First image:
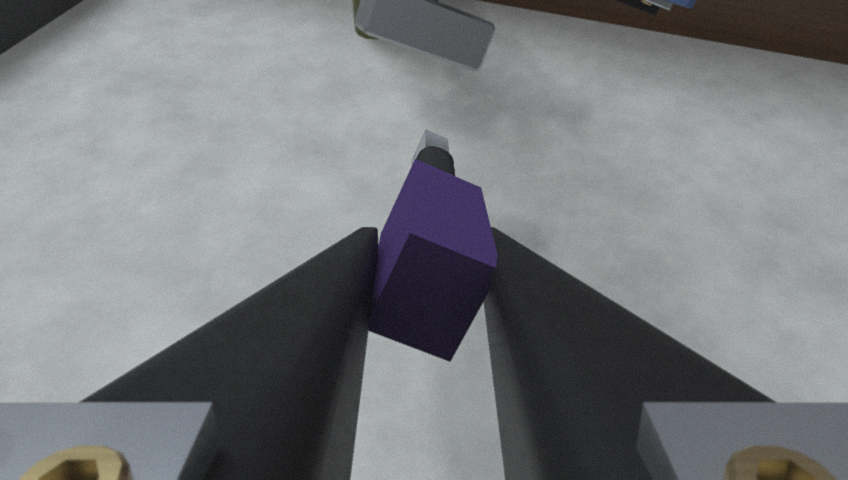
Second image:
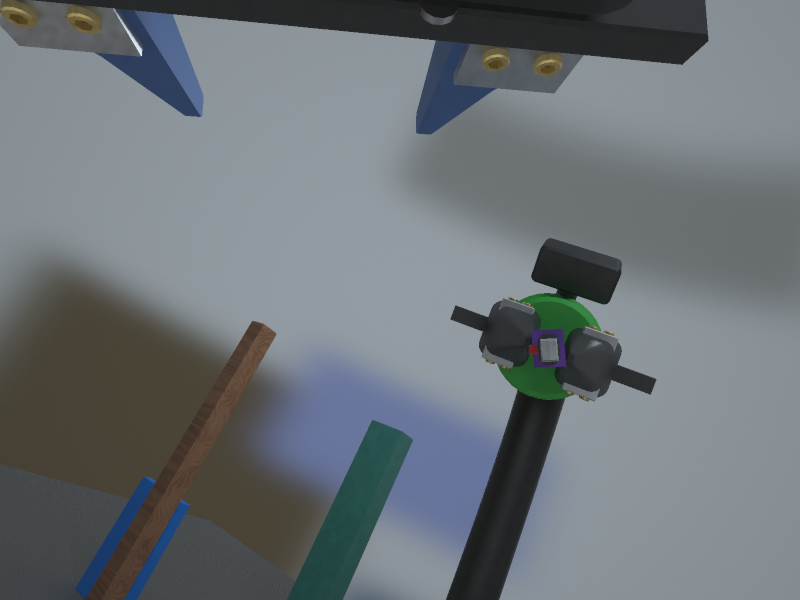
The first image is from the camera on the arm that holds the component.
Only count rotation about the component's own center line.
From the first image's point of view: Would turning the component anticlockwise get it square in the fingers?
Yes
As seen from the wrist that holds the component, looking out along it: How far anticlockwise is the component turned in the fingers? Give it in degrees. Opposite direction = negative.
-24
